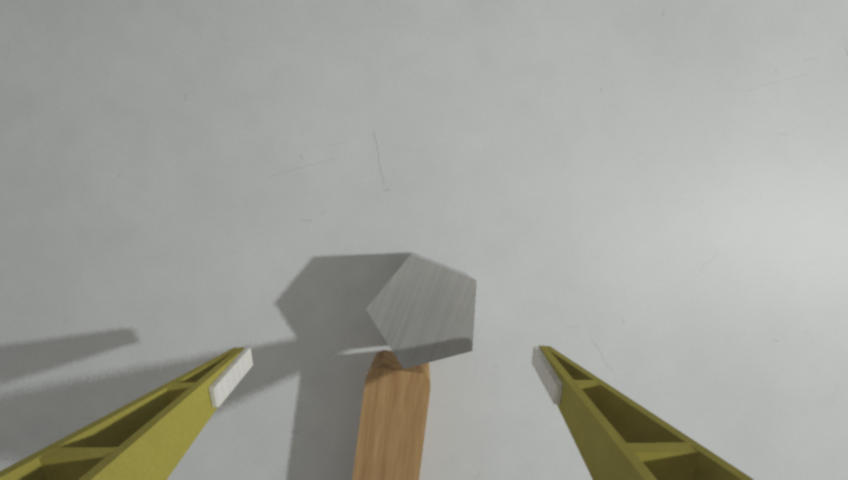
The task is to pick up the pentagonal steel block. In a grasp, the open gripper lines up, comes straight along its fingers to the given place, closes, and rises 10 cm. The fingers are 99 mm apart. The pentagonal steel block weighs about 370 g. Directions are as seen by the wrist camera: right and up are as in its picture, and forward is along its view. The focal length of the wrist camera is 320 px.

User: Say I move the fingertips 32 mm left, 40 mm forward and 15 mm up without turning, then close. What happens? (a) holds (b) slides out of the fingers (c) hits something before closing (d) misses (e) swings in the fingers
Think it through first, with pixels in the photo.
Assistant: Open fingertips: [231, 293] and [437, 292]
Their height above the table: 9 mm
Way in: a finger hits the pentagonal steel block at [446, 325].
Answer: c

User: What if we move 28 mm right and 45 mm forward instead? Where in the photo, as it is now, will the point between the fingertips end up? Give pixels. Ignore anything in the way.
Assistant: [457, 322]

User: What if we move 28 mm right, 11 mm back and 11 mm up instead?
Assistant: [476, 334]
